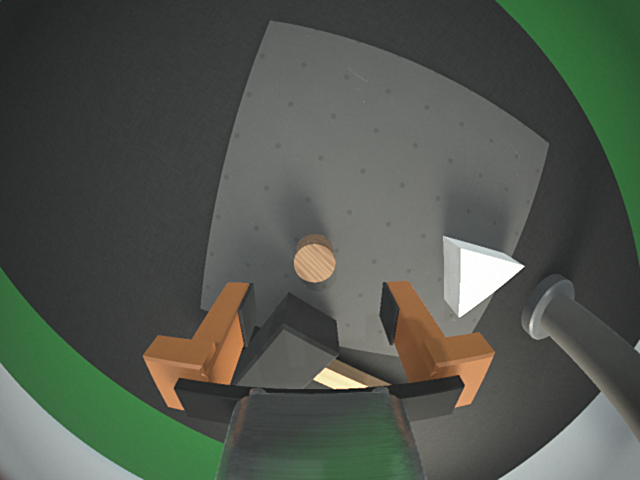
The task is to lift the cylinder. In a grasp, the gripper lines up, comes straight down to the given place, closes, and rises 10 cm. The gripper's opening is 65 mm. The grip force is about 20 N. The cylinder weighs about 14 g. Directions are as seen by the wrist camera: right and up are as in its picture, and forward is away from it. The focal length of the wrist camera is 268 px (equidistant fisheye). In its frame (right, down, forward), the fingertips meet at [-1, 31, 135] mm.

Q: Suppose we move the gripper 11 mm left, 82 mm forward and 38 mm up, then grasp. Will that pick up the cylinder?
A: No
